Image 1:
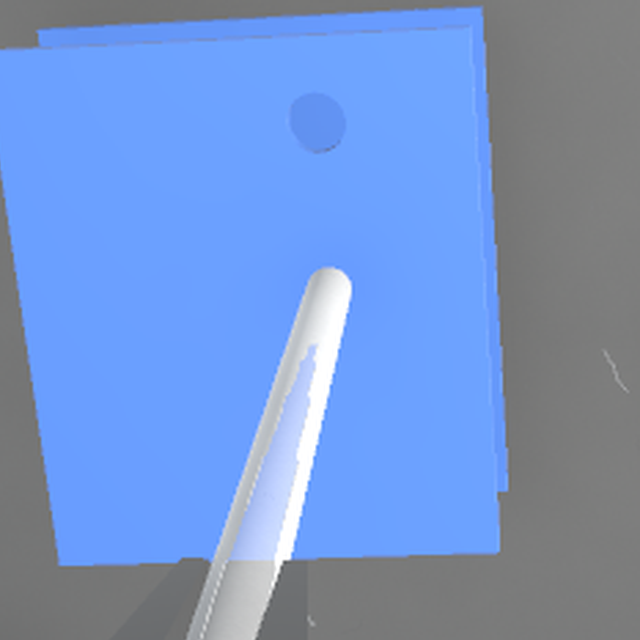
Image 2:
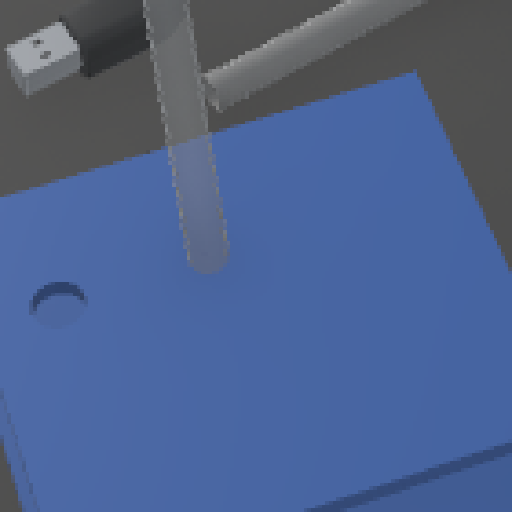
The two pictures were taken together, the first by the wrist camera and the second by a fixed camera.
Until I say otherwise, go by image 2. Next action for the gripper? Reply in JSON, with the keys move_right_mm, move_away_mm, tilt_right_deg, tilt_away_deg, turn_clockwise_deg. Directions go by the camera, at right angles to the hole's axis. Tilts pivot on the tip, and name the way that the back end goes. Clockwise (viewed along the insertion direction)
{"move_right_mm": -25.9, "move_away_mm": -4.6, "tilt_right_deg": 2, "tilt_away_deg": -4, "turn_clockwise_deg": 0}
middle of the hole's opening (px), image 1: [316, 123]
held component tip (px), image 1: [329, 289]
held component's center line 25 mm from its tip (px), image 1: [318, 325]
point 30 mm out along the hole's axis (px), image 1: [286, 157]
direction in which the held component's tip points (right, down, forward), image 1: [-0.02, -0.34, 0.94]
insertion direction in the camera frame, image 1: [0.05, -0.36, 0.93]
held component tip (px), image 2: [208, 256]
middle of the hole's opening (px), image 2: [58, 304]
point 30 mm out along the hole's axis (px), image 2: [40, 189]
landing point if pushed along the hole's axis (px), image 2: [208, 258]
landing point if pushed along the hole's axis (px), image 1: [329, 288]
